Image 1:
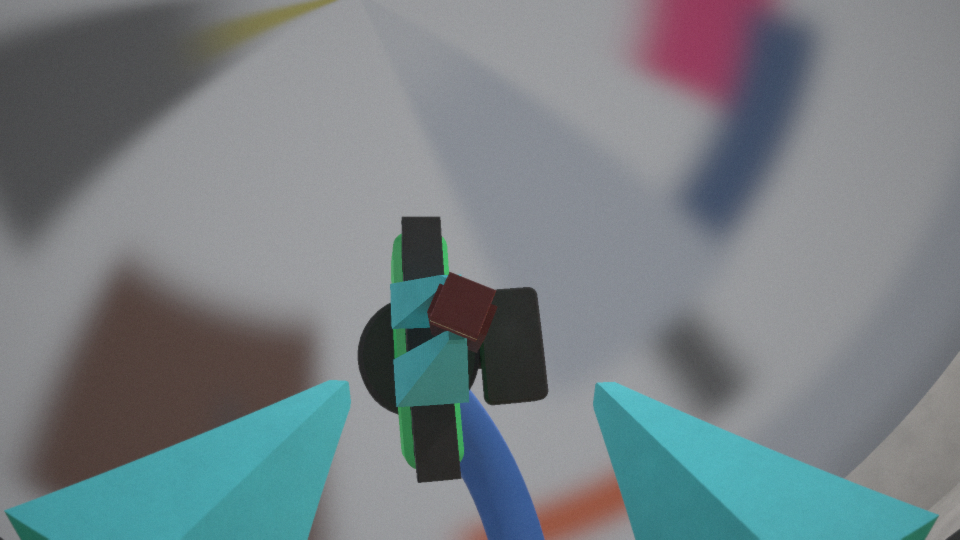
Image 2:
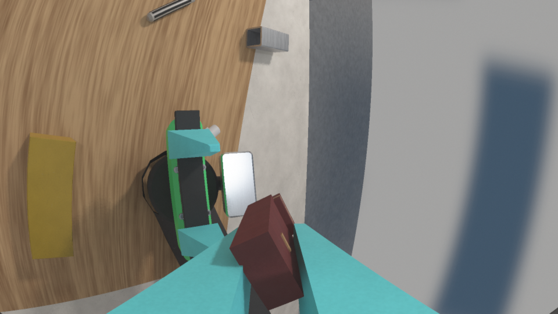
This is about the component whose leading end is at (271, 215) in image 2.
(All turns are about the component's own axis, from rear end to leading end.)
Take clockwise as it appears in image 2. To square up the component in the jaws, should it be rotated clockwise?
yes
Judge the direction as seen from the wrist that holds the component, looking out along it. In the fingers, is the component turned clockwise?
no
